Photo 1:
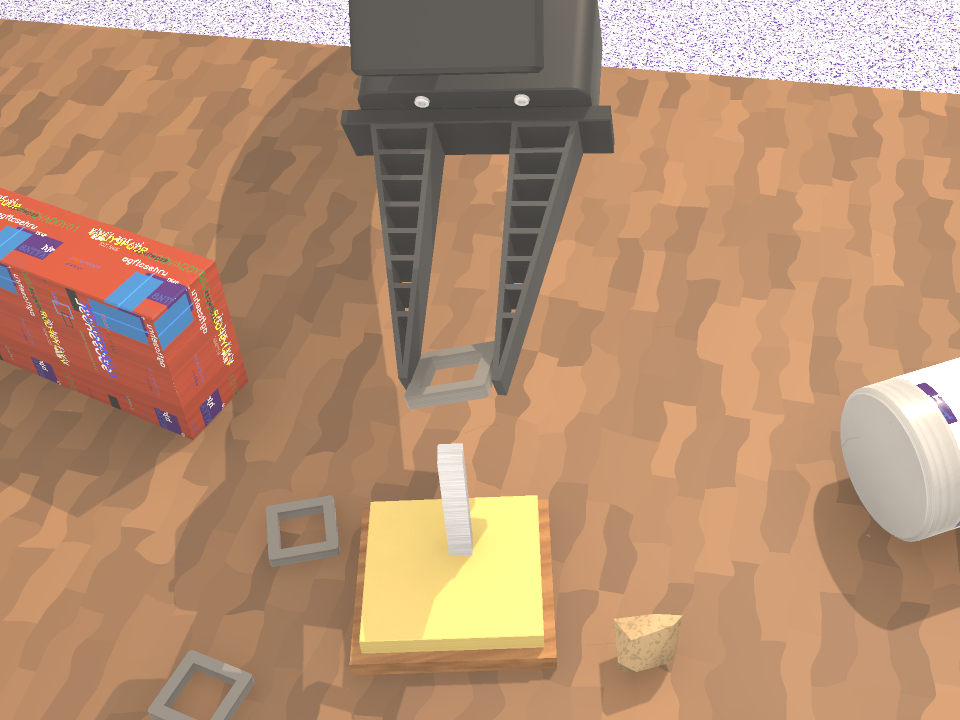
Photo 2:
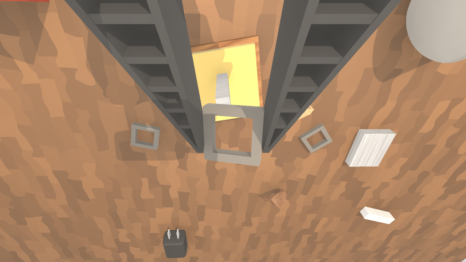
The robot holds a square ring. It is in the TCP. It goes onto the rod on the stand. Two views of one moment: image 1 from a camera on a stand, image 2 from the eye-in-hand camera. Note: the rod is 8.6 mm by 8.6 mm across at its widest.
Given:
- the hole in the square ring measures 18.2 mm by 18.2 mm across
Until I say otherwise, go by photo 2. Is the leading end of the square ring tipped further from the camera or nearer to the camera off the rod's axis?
further
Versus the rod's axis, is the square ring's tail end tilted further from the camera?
no
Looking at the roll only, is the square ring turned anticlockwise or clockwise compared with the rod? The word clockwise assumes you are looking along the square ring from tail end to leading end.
clockwise
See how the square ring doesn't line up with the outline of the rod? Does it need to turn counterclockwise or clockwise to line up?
counterclockwise
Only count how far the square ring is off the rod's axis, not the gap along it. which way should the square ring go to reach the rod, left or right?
left
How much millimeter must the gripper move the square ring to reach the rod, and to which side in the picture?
5 mm to the left
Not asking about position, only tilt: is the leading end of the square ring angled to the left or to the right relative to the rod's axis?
right
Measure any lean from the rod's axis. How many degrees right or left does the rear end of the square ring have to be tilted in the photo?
15° right.
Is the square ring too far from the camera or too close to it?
Too close to the camera, by 1 mm.
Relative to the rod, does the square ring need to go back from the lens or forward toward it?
Back from the lens, 1 mm.
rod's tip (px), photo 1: x=450, y=453
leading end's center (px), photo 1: x=456, y=381
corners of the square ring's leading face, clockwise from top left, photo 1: x=426, y=365, x=503, y=352, x=488, y=398, x=408, y=410
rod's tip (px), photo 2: x=223, y=104
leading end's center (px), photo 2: x=233, y=132
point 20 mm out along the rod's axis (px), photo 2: x=223, y=120
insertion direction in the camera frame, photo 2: [-0.05, -0.53, 0.84]
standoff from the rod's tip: 34 mm
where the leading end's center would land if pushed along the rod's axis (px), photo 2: x=230, y=102
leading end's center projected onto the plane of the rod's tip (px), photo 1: x=463, y=451
